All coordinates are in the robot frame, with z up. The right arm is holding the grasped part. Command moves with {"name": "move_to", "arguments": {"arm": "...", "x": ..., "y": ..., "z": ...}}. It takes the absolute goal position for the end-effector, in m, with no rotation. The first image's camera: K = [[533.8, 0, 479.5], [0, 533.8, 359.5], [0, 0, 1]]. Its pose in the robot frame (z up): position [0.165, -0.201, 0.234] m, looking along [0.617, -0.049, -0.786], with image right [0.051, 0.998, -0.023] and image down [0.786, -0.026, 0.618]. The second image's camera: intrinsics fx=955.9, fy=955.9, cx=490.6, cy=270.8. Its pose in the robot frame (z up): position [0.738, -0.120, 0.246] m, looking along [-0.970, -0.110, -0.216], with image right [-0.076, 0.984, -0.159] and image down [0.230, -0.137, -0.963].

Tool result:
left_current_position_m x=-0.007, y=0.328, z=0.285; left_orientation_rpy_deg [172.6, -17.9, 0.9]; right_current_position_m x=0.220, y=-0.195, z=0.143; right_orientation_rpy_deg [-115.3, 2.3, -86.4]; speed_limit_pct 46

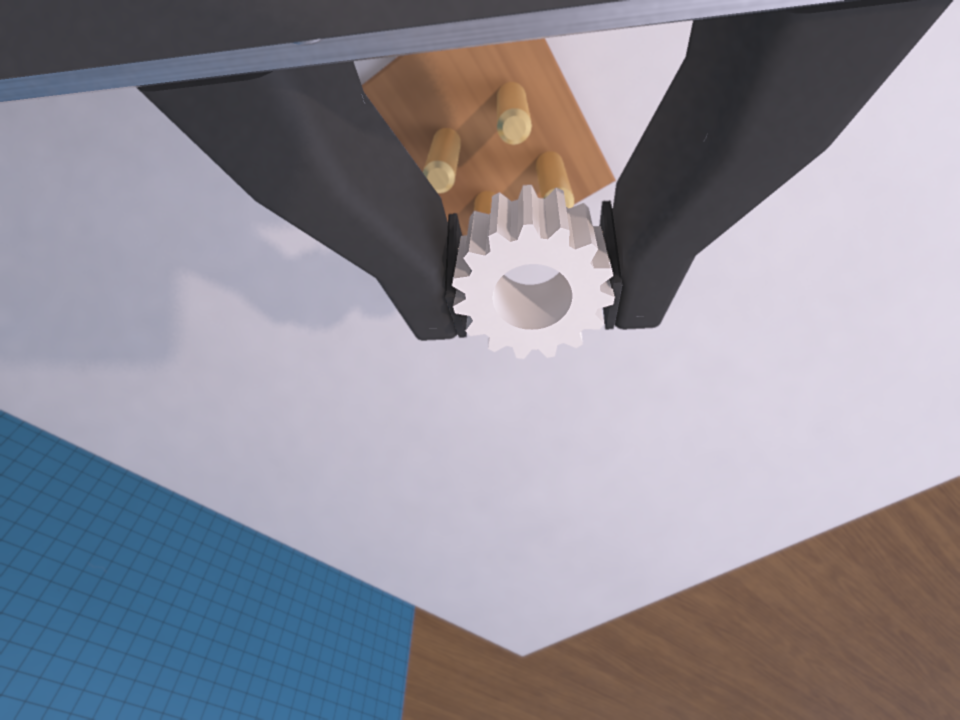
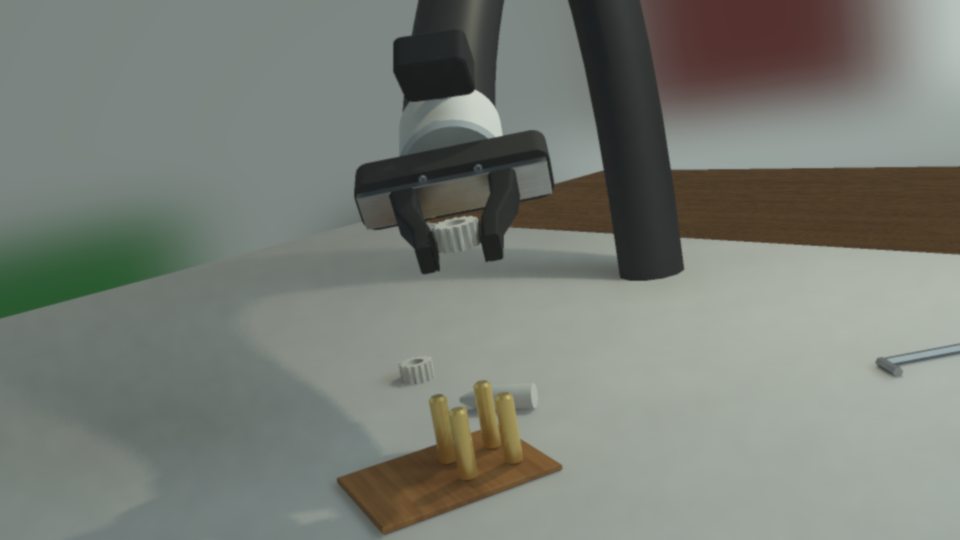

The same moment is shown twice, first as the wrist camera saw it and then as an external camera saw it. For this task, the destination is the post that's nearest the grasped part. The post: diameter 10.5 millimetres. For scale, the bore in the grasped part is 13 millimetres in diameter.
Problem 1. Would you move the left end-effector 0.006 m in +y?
{"name": "move_to", "arguments": {"arm": "left", "x": -0.007, "y": 0.334, "z": 0.285}}
